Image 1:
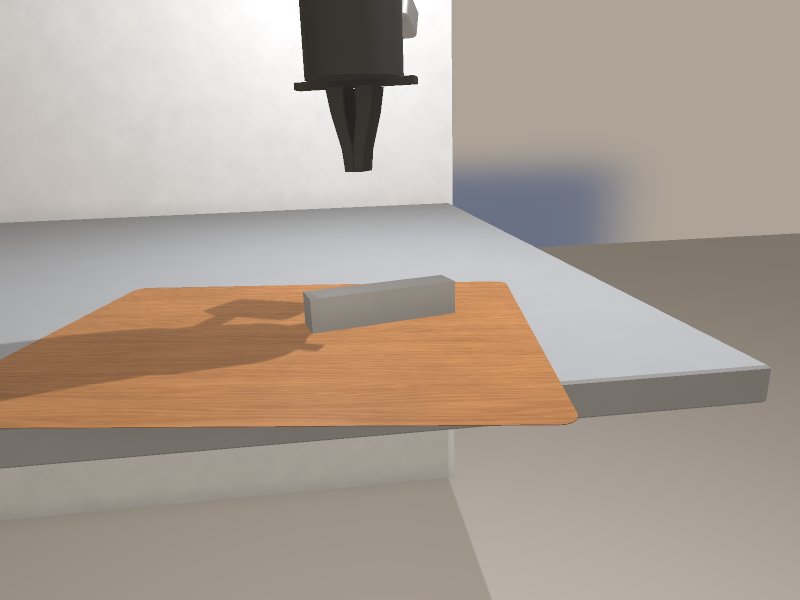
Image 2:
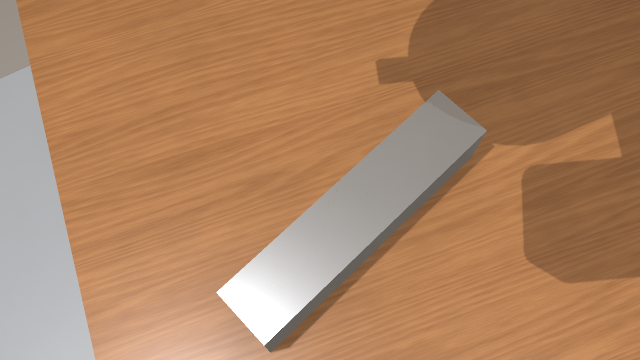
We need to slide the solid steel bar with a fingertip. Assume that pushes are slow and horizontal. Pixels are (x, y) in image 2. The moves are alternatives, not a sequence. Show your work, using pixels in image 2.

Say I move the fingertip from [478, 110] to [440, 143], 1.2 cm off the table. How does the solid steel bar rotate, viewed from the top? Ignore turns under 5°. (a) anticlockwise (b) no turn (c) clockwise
Center of mass: [356, 218]
The line of the push goes through the center of mass.
That leaves almost no lever to turn it.
Answer: b

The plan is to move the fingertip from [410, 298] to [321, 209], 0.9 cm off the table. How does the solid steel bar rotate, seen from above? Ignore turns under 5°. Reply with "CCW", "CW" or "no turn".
Center of mass: [356, 218]
Looking along the push, its line passes 0.7 cm left of the center of mass.
Pushing on the left turns it clockwise.
Answer: CW

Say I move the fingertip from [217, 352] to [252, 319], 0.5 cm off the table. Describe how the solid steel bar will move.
Center of mass: [356, 218]
Looking along the push, its line passes 0.1 cm left of the center of mass.
That leaves almost no lever to turn it.
Answer: It slides along with almost no turn.
